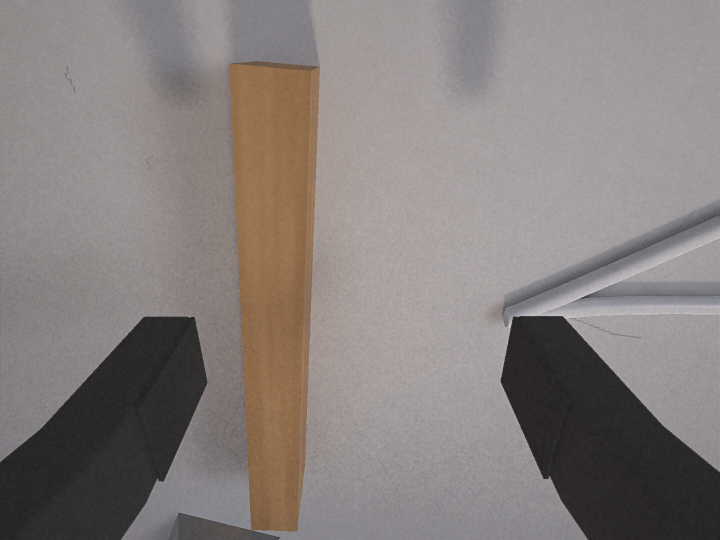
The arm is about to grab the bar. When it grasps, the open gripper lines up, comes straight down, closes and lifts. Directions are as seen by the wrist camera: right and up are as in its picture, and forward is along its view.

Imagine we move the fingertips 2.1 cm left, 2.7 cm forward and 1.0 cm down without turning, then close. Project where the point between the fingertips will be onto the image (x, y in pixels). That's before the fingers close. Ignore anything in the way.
(276, 369)

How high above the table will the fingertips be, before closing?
3.1 cm

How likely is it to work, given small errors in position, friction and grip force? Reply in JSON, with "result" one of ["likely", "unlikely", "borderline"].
{"result": "unlikely"}

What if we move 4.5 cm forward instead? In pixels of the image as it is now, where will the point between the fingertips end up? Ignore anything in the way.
(356, 323)

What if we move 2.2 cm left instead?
(247, 350)
